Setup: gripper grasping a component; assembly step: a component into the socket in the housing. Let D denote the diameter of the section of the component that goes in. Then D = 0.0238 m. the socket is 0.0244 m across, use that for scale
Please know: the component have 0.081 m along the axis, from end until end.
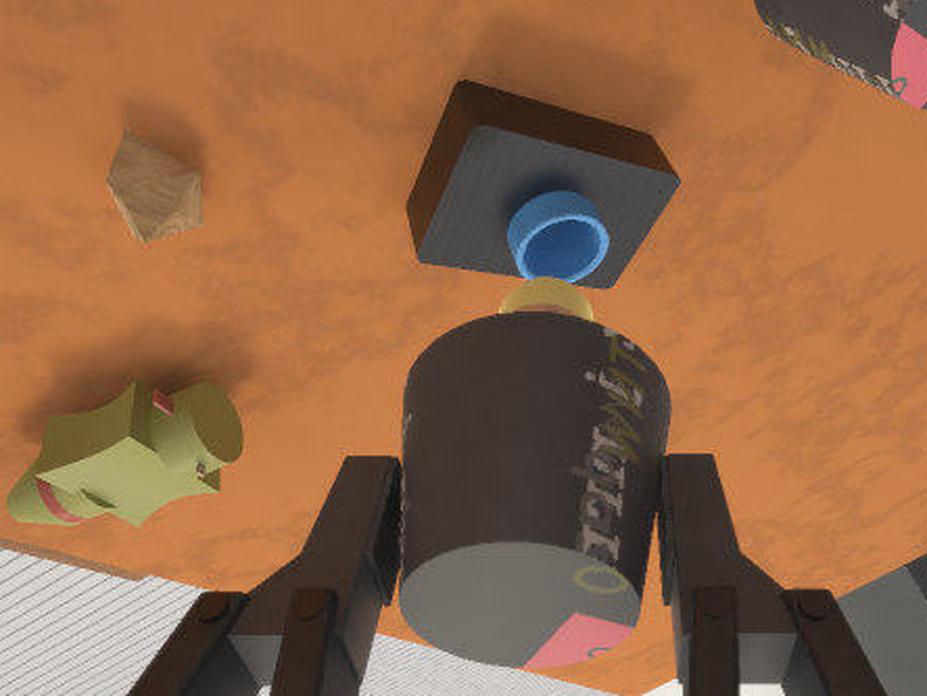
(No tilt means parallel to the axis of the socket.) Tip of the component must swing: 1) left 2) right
1
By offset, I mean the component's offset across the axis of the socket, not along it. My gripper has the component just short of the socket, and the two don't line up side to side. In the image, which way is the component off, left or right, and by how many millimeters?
Left, 9.6 mm
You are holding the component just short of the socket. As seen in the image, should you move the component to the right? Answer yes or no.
Yes
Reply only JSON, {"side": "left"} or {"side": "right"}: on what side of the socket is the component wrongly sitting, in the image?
{"side": "left"}
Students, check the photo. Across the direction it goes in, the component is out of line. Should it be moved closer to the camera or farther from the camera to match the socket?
Farther
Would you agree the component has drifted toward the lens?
Yes
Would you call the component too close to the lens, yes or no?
Yes
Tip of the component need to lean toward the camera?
Yes
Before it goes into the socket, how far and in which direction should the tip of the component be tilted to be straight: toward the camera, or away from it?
14° toward the camera
